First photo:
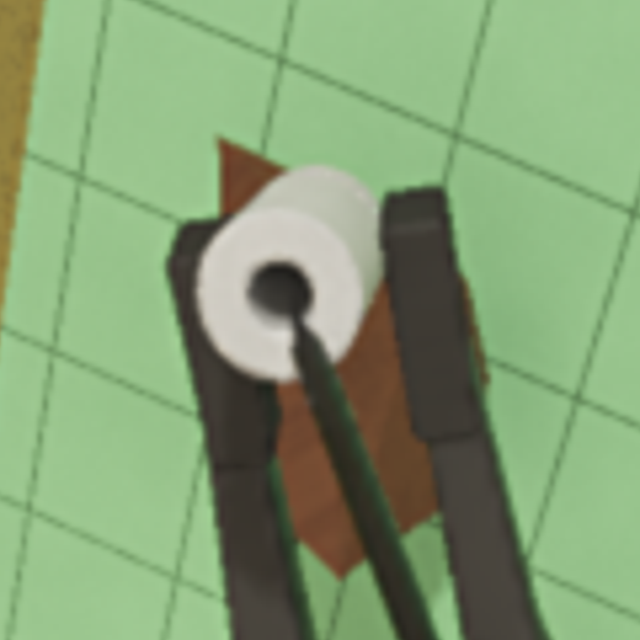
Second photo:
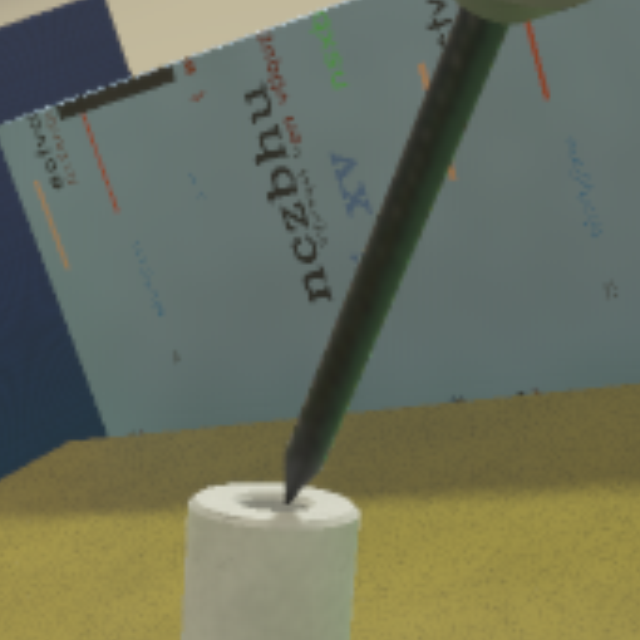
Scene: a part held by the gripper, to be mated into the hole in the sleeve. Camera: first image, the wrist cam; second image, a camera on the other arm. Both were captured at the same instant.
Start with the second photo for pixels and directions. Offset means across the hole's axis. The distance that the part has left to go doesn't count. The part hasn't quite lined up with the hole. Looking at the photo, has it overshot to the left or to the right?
It has overshot to the right.
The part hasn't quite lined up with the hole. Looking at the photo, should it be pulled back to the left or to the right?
It should be pulled back to the left.
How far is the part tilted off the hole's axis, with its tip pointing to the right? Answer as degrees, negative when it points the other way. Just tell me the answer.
-13
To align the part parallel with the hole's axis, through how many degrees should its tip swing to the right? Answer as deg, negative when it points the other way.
13
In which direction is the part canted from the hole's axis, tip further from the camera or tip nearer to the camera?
further
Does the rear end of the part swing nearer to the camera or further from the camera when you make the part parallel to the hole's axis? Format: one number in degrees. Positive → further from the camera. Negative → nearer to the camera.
31
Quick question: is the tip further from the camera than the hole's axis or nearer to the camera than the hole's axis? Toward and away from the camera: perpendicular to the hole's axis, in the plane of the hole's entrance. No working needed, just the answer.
nearer
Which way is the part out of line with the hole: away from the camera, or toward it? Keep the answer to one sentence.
It is out of line toward the camera.
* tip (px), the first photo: [294, 314]
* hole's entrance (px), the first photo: [279, 296]
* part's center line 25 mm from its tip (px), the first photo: [399, 588]
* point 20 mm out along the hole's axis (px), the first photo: [242, 349]
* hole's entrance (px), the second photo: [274, 501]
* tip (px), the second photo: [286, 502]
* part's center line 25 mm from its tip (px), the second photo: [434, 138]
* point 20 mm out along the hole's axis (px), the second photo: [297, 147]
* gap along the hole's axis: 0.2 mm
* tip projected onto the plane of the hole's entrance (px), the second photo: [286, 506]
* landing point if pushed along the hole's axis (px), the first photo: [294, 313]
